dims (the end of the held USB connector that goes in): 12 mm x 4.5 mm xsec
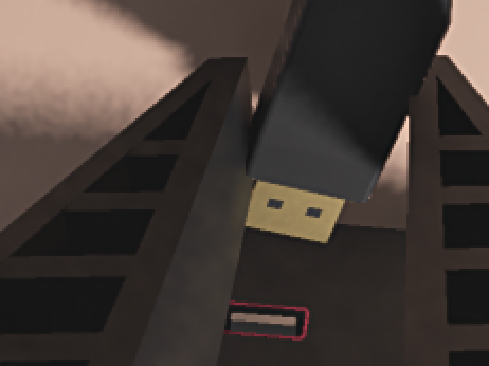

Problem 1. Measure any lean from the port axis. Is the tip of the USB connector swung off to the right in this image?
No.
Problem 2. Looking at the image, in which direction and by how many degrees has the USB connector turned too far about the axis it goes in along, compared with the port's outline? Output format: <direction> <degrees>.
counterclockwise 4
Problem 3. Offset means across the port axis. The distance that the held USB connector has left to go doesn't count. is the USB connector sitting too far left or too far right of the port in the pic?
too far right
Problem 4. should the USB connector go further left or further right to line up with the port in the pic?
further left
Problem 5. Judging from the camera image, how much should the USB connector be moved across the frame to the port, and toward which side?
3 mm toward the left
